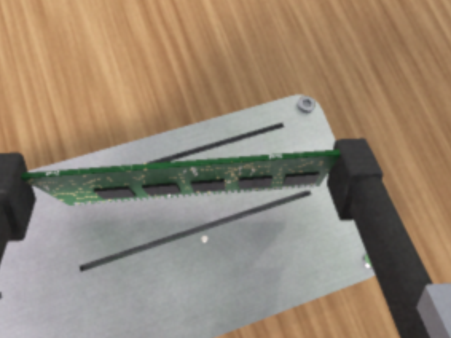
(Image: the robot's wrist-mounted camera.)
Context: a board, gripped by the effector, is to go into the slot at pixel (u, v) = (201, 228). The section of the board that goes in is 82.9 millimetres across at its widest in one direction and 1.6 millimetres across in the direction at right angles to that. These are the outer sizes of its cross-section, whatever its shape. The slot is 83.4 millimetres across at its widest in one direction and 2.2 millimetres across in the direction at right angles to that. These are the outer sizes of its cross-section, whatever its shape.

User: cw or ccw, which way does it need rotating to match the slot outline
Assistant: ccw
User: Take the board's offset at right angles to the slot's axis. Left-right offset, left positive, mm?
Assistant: 2.4 mm
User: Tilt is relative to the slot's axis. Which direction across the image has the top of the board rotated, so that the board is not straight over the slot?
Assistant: Left
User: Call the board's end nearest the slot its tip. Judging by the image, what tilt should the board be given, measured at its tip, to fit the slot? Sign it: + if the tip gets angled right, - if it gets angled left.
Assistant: -5.5°
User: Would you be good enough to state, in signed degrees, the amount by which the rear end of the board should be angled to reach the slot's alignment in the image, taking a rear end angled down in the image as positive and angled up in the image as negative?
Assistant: -2.9°
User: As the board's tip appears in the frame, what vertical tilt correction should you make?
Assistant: Tip tilted down
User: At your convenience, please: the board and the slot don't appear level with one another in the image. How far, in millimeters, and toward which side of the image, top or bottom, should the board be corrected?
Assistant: Toward the bottom, 9.5 mm
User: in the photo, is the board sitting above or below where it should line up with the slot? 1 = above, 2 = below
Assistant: 1
